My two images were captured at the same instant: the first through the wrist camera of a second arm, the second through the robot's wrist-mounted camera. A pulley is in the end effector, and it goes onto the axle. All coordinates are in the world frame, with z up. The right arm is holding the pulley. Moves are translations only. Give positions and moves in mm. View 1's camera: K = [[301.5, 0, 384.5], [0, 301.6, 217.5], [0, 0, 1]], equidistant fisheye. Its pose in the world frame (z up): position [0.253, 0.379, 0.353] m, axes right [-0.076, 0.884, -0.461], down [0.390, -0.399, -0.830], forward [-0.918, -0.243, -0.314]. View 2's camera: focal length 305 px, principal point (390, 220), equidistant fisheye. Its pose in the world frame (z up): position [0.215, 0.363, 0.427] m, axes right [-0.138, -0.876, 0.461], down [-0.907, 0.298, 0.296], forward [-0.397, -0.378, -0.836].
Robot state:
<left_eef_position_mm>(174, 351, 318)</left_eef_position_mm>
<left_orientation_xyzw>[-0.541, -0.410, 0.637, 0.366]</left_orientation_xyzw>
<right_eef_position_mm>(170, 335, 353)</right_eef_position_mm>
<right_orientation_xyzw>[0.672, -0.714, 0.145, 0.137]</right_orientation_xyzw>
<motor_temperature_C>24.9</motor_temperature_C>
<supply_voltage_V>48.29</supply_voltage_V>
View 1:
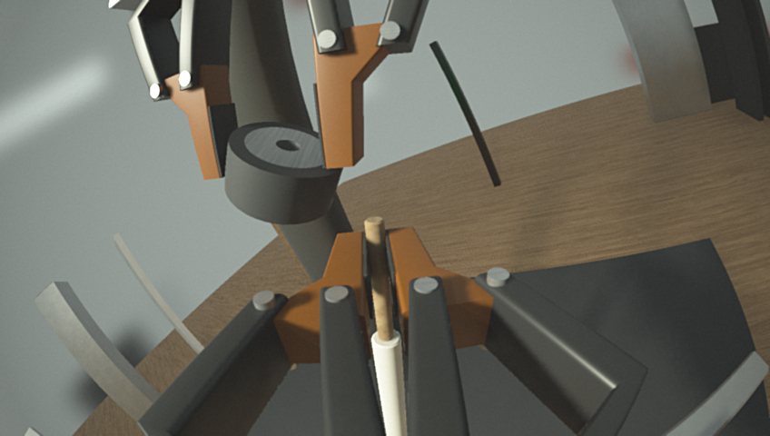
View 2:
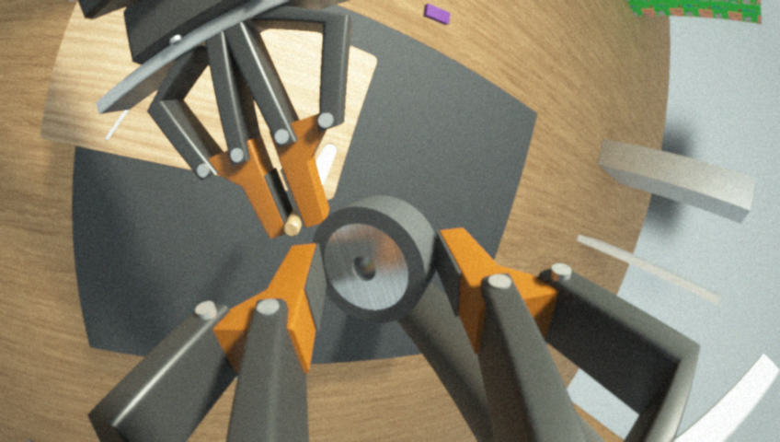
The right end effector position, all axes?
(170, 335, 353)

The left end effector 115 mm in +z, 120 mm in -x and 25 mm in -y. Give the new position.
(54, 326, 433)

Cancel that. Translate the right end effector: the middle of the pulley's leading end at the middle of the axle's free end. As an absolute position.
(179, 360, 334)
